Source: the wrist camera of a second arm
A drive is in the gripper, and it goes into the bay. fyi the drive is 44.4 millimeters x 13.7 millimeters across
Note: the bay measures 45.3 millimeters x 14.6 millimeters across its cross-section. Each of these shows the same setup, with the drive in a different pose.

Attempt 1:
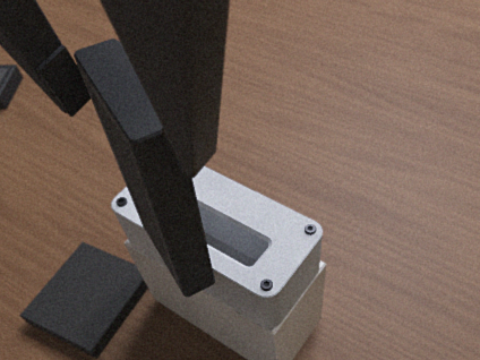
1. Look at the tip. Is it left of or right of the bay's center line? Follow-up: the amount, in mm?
Left, 18.4 mm
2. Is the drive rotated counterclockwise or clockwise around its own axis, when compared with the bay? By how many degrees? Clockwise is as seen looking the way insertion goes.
Clockwise, 24°
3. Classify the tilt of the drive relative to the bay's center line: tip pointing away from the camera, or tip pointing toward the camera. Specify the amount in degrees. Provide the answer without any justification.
Away, 1°

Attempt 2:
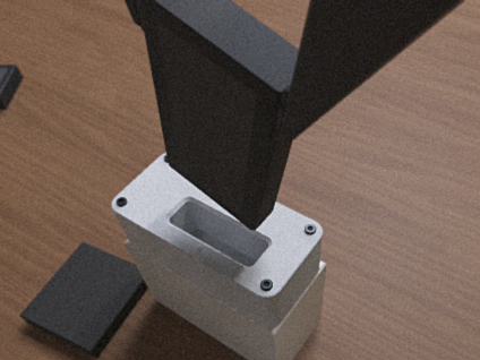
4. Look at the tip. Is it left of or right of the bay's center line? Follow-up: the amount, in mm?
Right, 5.3 mm
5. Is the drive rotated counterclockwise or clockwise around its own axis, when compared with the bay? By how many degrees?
Clockwise, 3°
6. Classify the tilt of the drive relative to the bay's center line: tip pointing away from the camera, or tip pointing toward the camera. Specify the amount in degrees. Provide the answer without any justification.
Away, 16°

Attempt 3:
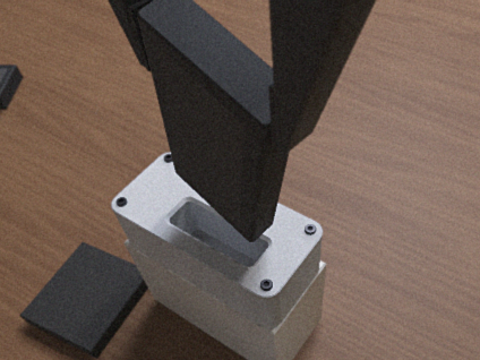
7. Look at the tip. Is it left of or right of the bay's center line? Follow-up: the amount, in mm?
Right, 5.7 mm
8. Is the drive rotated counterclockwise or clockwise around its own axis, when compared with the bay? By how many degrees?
Clockwise, 9°
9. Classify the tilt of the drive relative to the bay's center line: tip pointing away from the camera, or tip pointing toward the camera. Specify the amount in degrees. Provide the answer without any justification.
Away, 17°

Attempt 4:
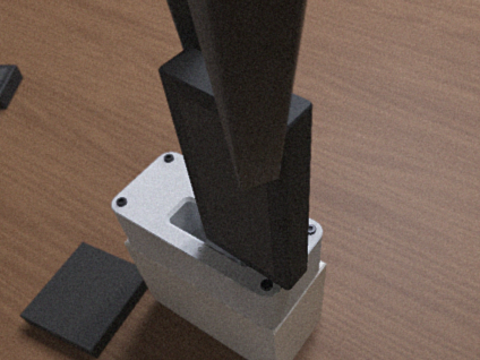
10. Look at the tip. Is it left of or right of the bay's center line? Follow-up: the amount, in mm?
Right, 13.7 mm
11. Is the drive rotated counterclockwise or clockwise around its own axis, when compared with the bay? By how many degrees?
Clockwise, 4°
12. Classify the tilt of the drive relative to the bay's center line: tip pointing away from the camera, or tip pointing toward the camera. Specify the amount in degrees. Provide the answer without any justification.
0°

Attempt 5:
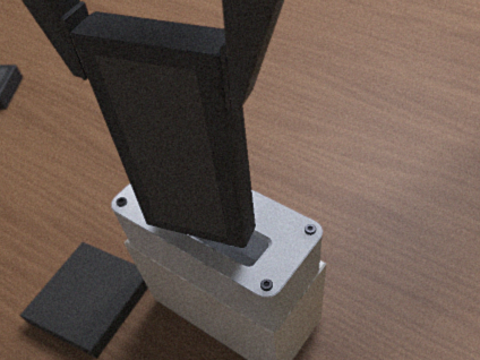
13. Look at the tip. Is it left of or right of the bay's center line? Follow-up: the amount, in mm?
Left, 6.1 mm
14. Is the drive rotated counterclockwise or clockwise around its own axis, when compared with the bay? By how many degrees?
Counterclockwise, 16°
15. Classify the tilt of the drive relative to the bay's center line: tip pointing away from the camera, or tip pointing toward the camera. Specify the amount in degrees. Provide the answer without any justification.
Toward, 3°

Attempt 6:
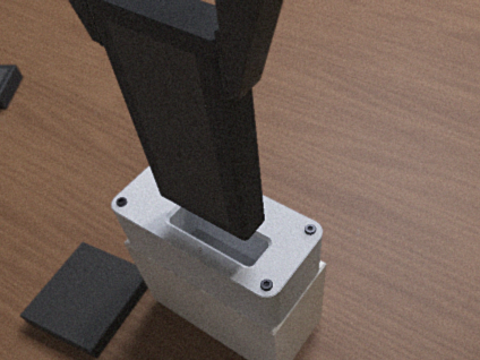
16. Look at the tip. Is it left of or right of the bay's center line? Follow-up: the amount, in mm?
0.0 mm
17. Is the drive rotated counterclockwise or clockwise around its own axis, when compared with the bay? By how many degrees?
0°
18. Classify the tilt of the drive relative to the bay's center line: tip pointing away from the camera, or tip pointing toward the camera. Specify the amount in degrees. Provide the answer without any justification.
0°

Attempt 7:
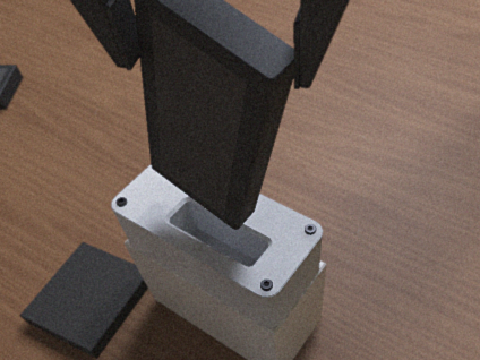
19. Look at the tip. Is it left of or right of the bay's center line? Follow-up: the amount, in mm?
Left, 1.4 mm
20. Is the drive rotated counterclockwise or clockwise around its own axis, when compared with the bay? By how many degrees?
Clockwise, 1°
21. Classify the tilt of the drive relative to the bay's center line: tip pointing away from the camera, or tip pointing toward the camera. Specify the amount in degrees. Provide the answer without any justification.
Away, 13°

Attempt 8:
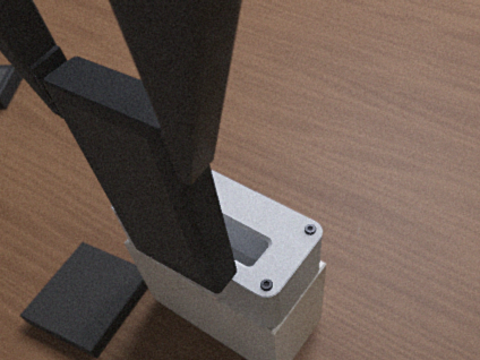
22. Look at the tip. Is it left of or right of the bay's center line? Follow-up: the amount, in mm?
Left, 15.9 mm
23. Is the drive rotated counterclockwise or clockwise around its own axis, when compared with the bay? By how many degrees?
Counterclockwise, 1°
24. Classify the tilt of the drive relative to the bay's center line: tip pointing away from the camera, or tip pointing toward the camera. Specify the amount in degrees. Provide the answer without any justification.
Toward, 2°
